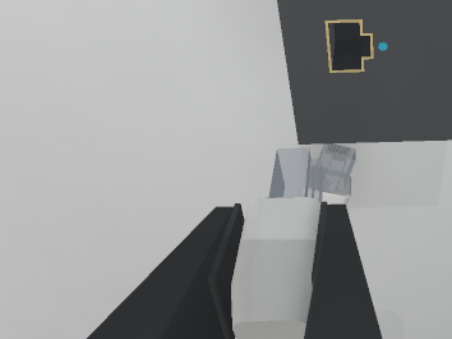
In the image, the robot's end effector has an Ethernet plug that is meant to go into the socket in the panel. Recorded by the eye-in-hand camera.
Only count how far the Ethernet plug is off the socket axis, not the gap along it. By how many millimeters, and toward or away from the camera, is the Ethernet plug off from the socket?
19.2 mm away from the camera.
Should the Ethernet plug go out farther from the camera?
No
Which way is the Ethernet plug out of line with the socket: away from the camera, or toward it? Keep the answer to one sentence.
It is out of line away from the camera.
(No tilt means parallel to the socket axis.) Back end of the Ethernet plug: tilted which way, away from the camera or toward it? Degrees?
Away from the camera, 5°
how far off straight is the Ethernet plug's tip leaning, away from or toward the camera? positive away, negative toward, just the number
-5°
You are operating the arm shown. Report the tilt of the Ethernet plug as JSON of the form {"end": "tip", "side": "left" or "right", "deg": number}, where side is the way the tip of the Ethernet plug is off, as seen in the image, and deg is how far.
{"end": "tip", "side": "left", "deg": 2}
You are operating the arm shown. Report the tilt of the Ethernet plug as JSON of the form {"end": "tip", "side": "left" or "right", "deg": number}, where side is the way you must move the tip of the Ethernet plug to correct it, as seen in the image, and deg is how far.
{"end": "tip", "side": "right", "deg": 2}
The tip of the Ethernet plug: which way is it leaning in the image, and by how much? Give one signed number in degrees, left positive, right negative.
2°
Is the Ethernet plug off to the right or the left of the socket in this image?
The left
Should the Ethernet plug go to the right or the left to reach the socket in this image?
The right
